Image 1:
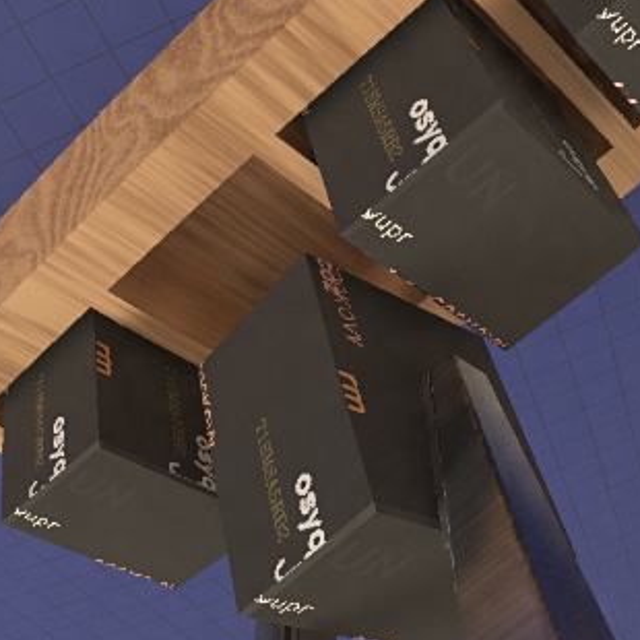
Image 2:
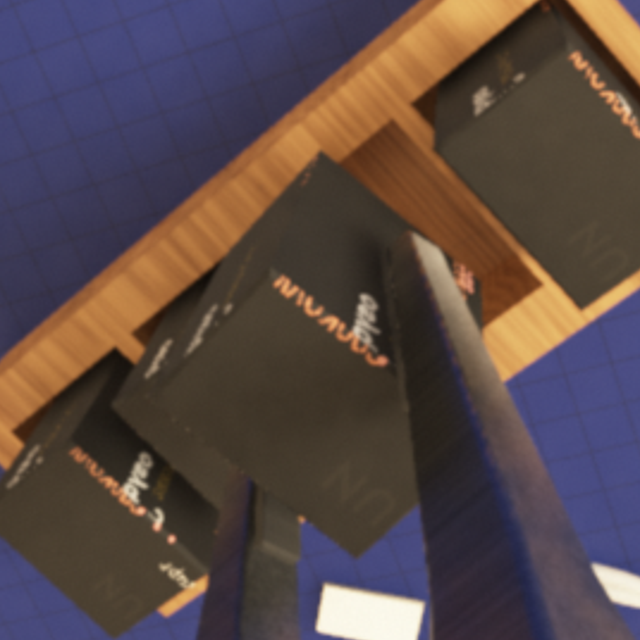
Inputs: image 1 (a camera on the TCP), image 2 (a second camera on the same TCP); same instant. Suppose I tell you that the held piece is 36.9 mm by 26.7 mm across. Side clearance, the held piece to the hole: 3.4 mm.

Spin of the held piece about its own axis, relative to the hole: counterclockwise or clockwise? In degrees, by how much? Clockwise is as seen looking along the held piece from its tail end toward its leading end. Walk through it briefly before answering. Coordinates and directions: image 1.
Across its leading end, its midline runs from [294, 397] to [395, 297]
Matched to the hole, that would run from [287, 393] to [403, 301]
So it's rolled about 8° counterclockwise
Answer: 8 degrees counterclockwise
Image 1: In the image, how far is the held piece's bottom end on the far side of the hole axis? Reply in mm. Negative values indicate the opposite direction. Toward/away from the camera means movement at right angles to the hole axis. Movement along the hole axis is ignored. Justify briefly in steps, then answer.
Image 1: leading end at [343, 349], hole at [278, 290]
Image 2: leading end at [353, 265], hole at [402, 254]
Let g be the gap along the axis, d the offset away from image 1's camera, and s the offset to the right in image 1
s ≈ 7.6 mm
In image 1 it looks 11.2 mm out along the axis: 0.69 g + 0.72 d - 0.02 s = 11.2
In image 2 it looks 3.1 mm out along the axis: 0.45 g - 0.86 d + 0.22 s = 3.1
Solving: g = 11.8 mm, d = 4.5 mm
Answer: 4.5
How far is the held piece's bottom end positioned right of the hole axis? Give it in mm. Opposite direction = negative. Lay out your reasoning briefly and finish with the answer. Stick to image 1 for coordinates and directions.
Leading end at [343, 349], hole at [278, 290]
Gap along the axis ≈ 11.7 mm
Pushed straight in, it lands at [329, 298]
Its miss has a component of 46.9 px right
Scale that way ≈ 6.14 px/mm
Offset = 46.9 / 6.14 = 7.6 mm
Answer: 7.6
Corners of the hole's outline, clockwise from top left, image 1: [106, 290], [253, 153], [439, 288], [299, 398]
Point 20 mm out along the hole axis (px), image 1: [300, 382]
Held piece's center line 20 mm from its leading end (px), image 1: [372, 448]
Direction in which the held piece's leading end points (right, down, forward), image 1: [-0.26, -0.60, 0.76]
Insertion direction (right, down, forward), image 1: [-0.26, -0.60, 0.76]
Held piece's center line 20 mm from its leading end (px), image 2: [338, 324]
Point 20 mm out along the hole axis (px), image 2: [395, 308]
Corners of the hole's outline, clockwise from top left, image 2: [262, 224], [392, 118], [544, 284], [412, 380]
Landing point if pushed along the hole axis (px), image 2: [360, 236]
